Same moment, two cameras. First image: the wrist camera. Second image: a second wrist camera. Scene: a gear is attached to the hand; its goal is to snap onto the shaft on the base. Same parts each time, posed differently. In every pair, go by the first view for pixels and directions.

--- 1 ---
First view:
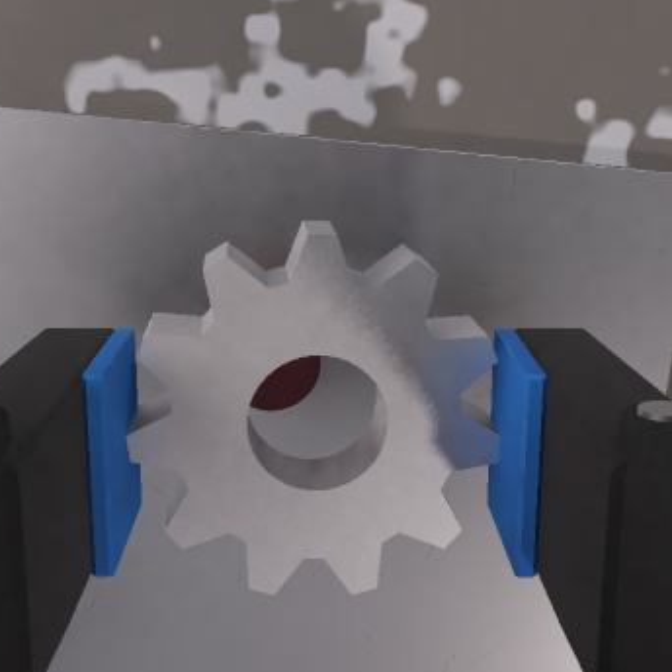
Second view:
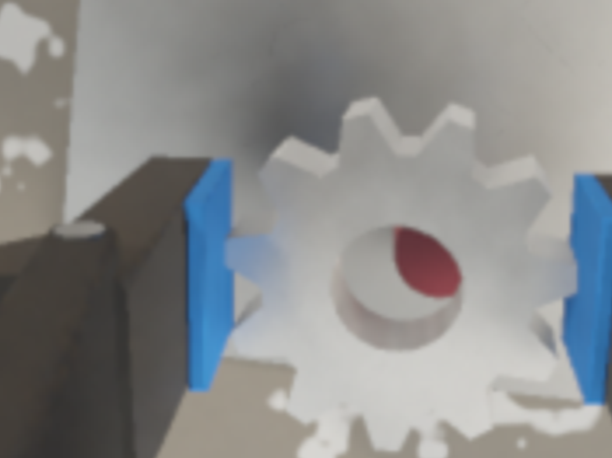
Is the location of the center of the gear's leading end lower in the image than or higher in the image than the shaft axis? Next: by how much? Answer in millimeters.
lower, 1.8 mm
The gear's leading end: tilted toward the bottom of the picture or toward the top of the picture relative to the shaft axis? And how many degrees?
down, 0.2°
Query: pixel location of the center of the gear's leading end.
(311,396)
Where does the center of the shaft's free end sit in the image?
(270,362)
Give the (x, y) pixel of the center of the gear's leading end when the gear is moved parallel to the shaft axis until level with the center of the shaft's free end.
(311,375)

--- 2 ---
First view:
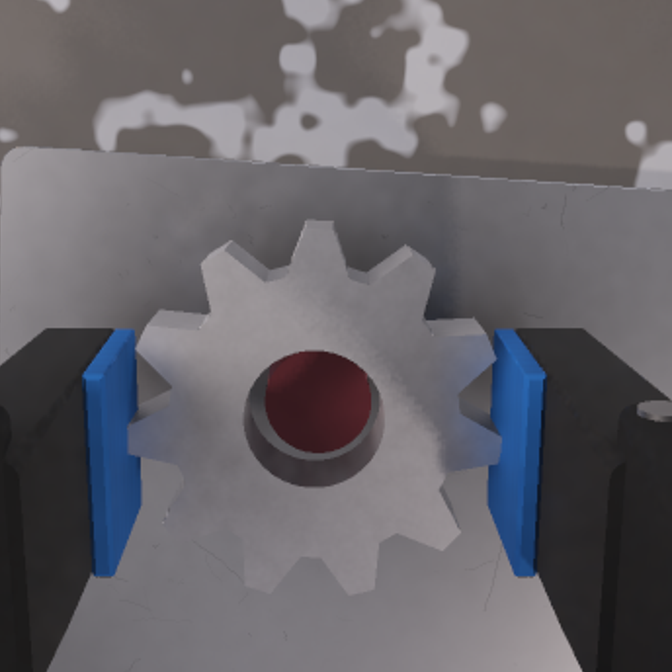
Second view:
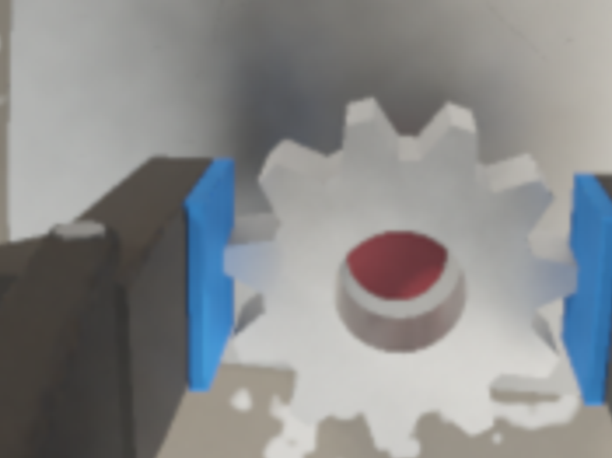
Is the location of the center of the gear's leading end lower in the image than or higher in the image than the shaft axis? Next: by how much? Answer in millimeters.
higher, 0.6 mm
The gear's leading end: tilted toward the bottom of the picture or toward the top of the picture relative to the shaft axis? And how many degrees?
up, 0.4°
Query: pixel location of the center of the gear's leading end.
(314,397)
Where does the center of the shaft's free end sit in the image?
(318,401)
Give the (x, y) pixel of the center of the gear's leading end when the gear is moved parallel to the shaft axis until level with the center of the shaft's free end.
(314,396)
